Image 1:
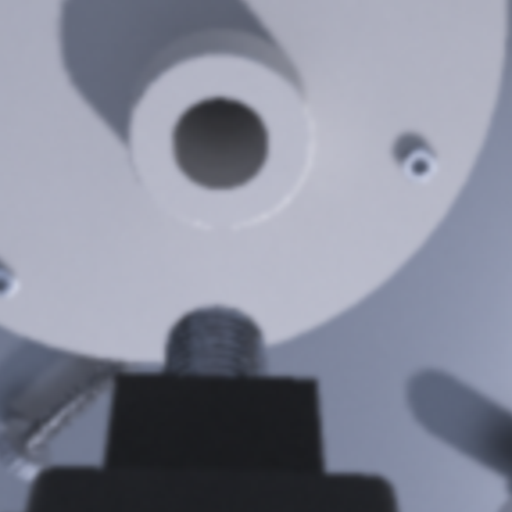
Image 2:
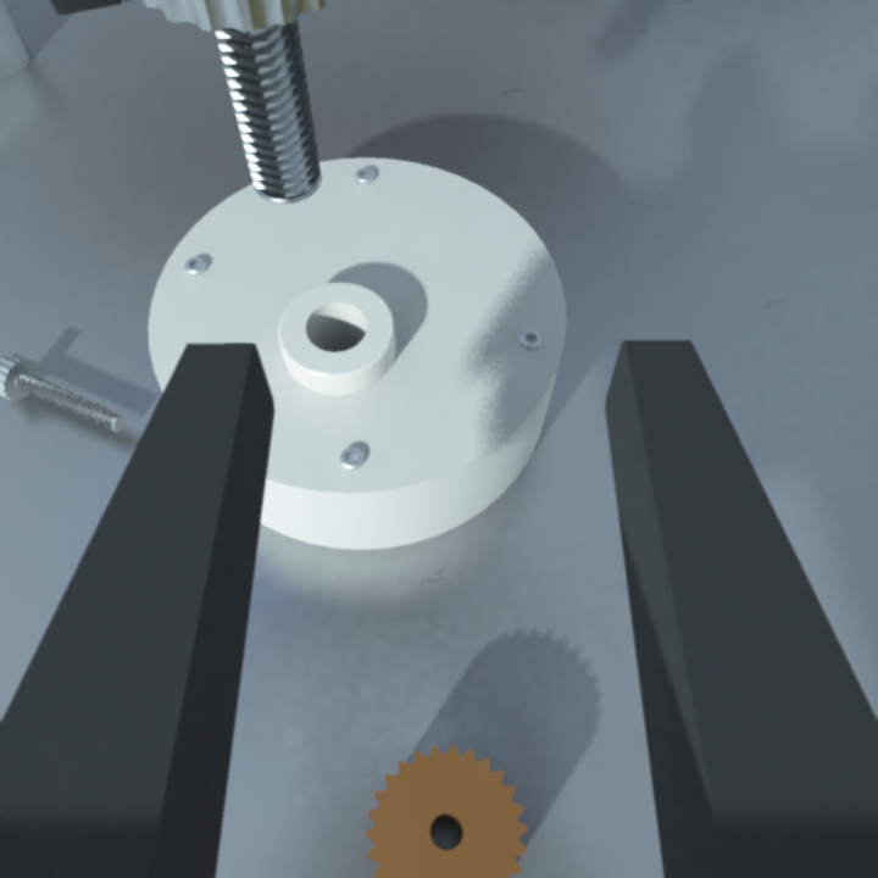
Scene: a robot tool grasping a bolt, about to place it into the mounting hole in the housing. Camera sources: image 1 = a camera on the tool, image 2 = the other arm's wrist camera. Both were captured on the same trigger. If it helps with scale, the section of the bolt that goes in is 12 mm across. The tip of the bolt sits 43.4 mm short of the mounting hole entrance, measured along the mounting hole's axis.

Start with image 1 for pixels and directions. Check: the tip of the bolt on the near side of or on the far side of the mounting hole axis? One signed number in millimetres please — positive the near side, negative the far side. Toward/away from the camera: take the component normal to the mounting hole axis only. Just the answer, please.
-4
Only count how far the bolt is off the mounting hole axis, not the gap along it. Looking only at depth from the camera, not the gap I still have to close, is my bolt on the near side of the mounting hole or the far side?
It's on the far side.
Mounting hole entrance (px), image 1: [220, 144]
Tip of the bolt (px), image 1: [215, 346]
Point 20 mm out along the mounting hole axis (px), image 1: [218, 215]
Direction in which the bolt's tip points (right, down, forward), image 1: [0.01, -0.68, 0.73]
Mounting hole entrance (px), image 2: [336, 326]
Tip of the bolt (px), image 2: [287, 180]
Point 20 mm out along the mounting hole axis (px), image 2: [326, 266]
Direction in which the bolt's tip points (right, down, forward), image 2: [-0.02, 0.48, 0.88]
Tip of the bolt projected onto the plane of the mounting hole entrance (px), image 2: [318, 332]
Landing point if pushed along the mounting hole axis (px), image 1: [220, 173]
